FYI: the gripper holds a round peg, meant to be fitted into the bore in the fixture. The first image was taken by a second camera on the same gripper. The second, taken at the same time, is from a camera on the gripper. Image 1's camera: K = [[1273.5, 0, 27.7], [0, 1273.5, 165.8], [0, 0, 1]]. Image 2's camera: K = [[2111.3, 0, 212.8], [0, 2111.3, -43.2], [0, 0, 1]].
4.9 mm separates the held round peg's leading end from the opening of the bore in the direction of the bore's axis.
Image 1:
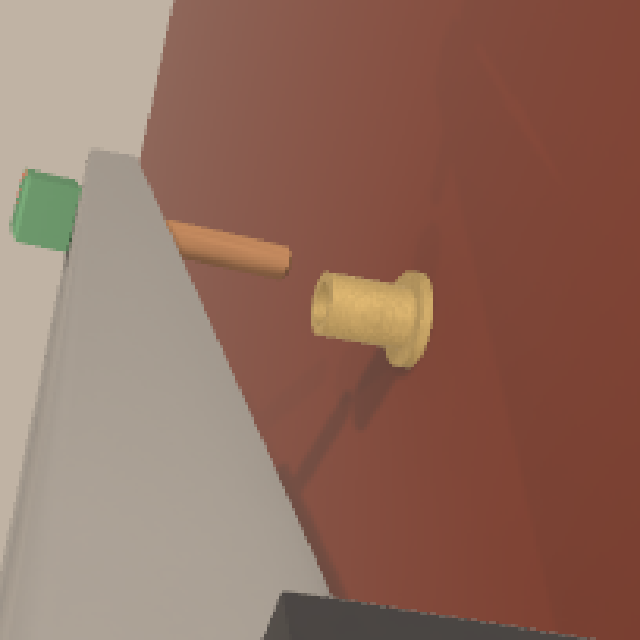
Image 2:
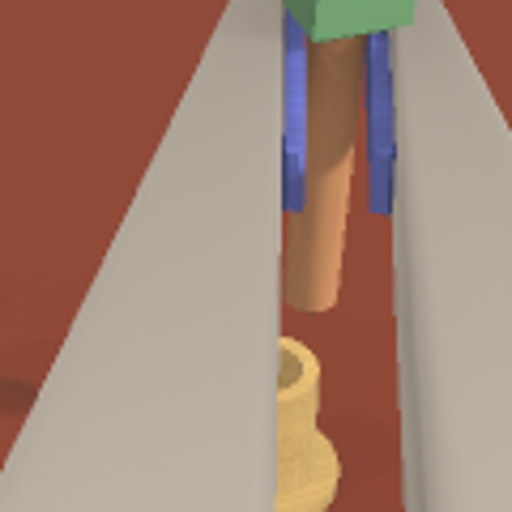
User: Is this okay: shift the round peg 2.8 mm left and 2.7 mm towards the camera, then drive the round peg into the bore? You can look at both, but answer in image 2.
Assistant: No. Tilt the round peg's back end 2.4 degrees left, pivoting on its tip. Then make that move, and push it straight in.
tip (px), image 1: (286, 263)
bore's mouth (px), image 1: (321, 303)
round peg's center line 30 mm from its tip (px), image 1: (46, 209)
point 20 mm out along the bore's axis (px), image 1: (160, 273)
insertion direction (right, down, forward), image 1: [0.98, 0.19, 0.07]
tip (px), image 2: (309, 298)
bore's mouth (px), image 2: (269, 368)
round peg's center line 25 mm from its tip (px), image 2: (337, 28)
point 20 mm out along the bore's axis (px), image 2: (278, 160)
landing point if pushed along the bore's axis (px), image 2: (306, 346)
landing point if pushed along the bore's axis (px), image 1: (325, 271)
